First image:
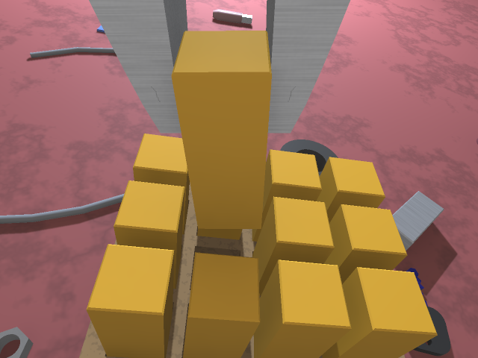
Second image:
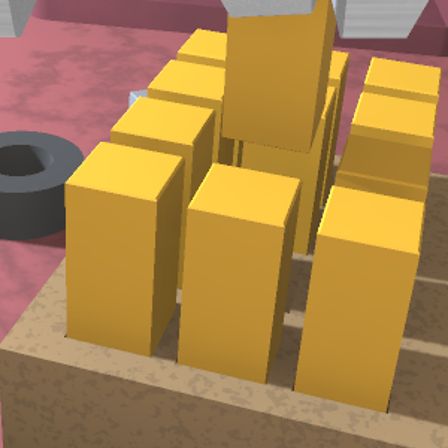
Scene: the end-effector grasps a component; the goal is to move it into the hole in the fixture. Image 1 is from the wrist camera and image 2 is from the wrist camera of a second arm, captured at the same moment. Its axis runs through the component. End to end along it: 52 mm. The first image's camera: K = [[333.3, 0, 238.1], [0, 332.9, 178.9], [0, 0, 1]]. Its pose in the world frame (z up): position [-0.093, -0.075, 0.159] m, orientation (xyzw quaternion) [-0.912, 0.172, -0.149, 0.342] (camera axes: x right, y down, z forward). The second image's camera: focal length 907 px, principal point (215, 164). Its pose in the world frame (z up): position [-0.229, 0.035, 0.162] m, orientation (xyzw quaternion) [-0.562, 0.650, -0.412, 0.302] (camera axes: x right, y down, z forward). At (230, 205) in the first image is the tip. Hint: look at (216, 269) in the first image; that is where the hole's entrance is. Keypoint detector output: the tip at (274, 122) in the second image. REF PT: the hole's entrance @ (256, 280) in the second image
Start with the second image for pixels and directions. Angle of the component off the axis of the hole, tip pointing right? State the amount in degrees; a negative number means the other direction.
1
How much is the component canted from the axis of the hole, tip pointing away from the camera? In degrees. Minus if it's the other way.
9
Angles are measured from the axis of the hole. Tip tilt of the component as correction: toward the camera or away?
As correction, the tip should be tilted 9° toward the camera.
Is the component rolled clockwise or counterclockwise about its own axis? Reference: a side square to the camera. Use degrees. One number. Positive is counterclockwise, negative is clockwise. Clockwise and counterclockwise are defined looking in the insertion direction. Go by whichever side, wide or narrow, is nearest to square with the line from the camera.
-9
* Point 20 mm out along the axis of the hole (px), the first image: (222, 243)
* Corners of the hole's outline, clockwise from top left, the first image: (194, 245), (240, 250), (240, 294), (189, 290)
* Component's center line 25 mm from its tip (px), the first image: (227, 147)
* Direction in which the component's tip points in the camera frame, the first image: [0.01, 0.68, 0.74]
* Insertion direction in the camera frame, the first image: [-0.15, 0.68, 0.72]
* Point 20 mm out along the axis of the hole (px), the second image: (264, 210)
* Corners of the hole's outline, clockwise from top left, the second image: (227, 250), (304, 266), (289, 313), (206, 295)
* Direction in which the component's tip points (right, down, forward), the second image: [-0.04, 0.79, 0.61]
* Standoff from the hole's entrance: 43.0 mm
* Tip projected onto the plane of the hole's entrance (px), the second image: (256, 280)
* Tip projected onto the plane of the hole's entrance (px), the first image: (216, 268)
